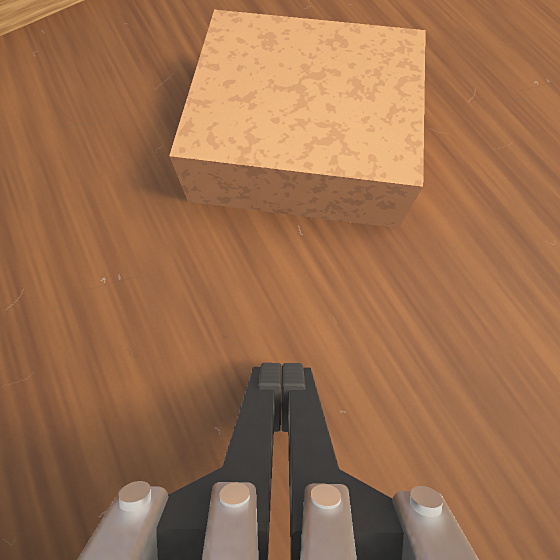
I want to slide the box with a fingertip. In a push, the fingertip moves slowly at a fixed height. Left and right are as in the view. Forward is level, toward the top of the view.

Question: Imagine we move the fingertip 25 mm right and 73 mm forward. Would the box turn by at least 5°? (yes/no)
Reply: yes

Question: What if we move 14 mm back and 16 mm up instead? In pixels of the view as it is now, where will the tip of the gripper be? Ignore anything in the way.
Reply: (281, 437)

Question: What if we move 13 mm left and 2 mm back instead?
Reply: (239, 391)

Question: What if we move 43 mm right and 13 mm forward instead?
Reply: (422, 341)
